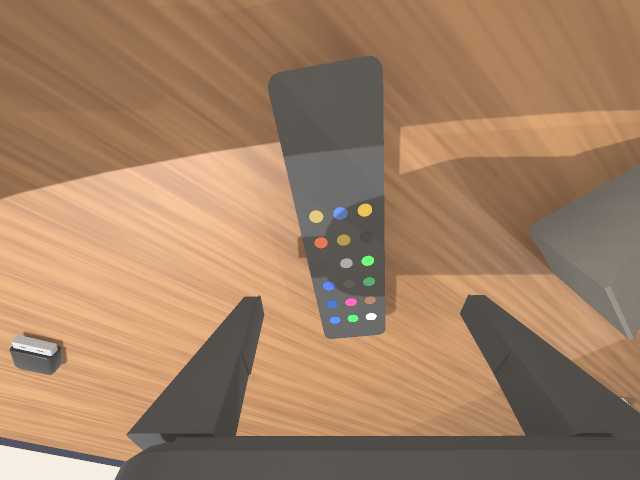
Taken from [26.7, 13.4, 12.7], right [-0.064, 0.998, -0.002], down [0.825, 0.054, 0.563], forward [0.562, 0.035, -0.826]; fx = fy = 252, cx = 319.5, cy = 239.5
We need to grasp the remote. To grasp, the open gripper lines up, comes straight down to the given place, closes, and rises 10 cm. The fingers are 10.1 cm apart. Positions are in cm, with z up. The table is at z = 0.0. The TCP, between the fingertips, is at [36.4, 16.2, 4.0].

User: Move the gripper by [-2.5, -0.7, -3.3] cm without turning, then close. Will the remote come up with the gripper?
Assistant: Yes
